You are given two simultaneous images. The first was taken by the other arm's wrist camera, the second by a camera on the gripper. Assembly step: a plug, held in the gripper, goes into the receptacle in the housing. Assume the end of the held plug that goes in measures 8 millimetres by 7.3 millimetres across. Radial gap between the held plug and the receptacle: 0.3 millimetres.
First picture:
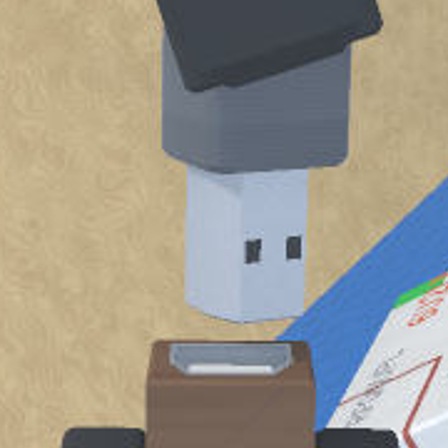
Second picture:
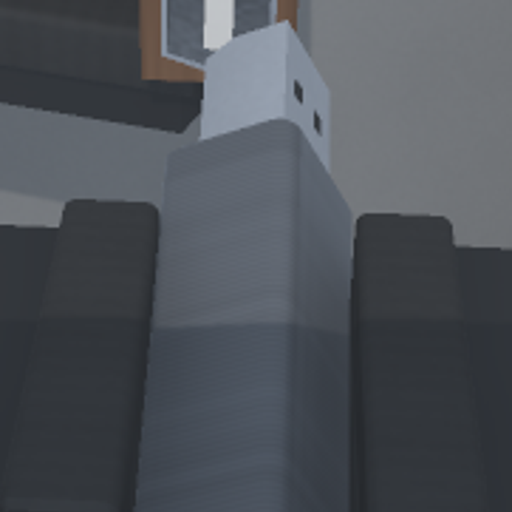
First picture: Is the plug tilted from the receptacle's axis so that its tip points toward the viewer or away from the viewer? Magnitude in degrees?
0 deg
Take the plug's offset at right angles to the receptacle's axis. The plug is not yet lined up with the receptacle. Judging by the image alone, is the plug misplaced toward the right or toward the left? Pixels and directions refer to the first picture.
Toward the right
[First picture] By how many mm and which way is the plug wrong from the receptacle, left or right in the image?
1.5 mm right
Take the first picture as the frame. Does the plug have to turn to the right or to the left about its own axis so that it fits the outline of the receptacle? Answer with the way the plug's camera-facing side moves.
left
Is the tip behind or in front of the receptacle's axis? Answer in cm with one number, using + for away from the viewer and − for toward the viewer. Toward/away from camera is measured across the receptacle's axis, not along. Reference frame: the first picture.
0.37
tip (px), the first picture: [250, 310]
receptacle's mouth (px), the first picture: [230, 359]
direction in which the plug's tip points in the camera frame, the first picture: [-0.02, 0.95, 0.30]
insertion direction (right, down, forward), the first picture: [0.00, 0.96, 0.29]
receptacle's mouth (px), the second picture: [218, 25]
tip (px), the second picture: [265, 68]
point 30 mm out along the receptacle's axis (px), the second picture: [200, 327]
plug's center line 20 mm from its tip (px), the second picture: [256, 267]
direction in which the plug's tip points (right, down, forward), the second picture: [0.04, -0.72, 0.70]
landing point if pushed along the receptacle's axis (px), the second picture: [266, 42]
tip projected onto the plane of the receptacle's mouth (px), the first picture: [250, 346]
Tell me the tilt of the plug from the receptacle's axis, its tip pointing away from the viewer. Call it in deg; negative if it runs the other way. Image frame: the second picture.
-1
